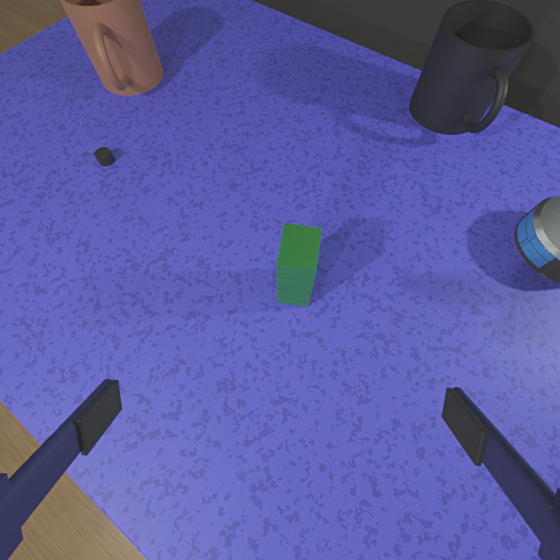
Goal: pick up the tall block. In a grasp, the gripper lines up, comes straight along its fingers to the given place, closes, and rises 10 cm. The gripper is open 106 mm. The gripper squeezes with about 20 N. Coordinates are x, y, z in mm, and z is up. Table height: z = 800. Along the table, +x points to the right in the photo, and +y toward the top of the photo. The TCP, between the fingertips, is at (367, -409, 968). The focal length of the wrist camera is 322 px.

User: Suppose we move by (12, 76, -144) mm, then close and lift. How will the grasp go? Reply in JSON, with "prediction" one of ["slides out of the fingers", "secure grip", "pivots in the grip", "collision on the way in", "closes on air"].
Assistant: {"prediction": "closes on air"}

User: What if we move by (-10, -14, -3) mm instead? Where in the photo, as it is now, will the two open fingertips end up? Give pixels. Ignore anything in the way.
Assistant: (85, 442) and (415, 450)

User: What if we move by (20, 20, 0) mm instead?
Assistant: (188, 335) and (488, 342)
